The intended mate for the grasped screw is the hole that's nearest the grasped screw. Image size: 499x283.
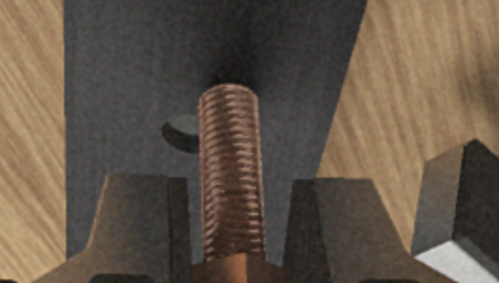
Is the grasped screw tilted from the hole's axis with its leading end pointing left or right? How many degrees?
8.6° left

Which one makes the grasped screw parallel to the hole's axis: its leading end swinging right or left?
right

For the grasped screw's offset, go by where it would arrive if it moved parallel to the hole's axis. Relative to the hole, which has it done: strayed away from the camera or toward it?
toward

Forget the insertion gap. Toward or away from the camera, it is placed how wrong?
Too much toward the camera

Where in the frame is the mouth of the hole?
(192, 134)

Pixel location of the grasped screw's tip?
(227, 100)

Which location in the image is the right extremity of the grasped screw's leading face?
(256, 101)

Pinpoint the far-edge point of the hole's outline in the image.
(190, 153)

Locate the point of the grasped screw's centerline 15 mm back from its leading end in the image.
(231, 193)

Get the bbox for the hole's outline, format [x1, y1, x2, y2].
[161, 115, 224, 153]

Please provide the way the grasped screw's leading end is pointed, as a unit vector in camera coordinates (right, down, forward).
[0.02, -0.84, 0.53]

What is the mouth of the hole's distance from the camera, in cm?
17.6 cm

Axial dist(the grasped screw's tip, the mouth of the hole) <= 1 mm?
yes

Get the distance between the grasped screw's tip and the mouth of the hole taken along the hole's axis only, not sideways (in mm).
1

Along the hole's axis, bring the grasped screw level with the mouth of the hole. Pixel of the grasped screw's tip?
(228, 96)

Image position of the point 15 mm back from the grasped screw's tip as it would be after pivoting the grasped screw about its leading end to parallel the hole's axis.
(214, 191)
